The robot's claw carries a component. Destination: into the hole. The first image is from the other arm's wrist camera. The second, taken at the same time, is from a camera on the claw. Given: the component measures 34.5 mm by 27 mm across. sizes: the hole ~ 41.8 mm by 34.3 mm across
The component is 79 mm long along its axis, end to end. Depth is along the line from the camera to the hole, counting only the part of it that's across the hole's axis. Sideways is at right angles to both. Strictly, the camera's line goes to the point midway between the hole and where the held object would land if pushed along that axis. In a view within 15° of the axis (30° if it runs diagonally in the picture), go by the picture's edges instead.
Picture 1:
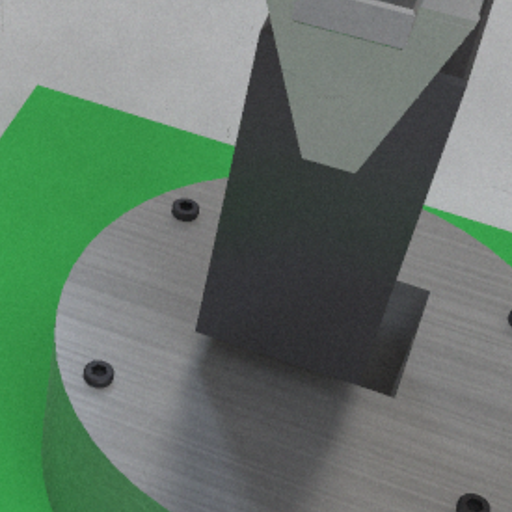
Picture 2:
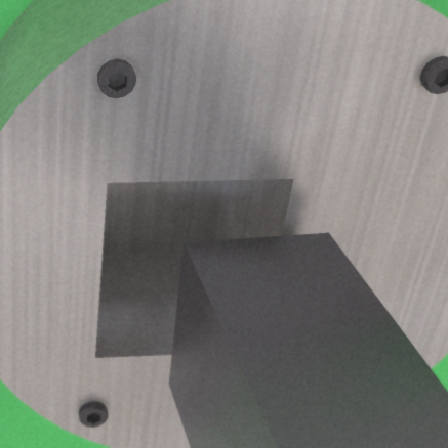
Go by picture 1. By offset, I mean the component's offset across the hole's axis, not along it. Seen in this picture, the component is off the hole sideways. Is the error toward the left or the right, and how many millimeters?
Toward the left, 5.1 mm

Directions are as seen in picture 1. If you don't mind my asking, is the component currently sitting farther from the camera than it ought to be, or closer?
closer

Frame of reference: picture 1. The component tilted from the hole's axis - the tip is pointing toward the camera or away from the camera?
away

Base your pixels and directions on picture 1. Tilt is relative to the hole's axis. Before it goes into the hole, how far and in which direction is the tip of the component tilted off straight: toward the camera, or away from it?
2° away from the camera
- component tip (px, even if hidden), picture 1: [291, 315]
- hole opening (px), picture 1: [318, 311]
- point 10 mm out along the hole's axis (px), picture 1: [328, 278]
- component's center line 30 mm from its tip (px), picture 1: [321, 214]
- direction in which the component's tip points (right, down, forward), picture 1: [-0.03, 0.65, 0.76]
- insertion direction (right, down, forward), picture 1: [-0.05, 0.67, 0.74]
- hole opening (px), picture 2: [188, 273]
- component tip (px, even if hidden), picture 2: [243, 309]
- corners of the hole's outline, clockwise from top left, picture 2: [107, 182], [293, 178], [257, 351], [95, 358]
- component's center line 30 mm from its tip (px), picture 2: [303, 427]
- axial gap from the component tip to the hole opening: 5.8 mm
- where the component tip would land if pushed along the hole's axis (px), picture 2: [234, 290]
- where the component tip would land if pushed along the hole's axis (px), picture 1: [286, 334]
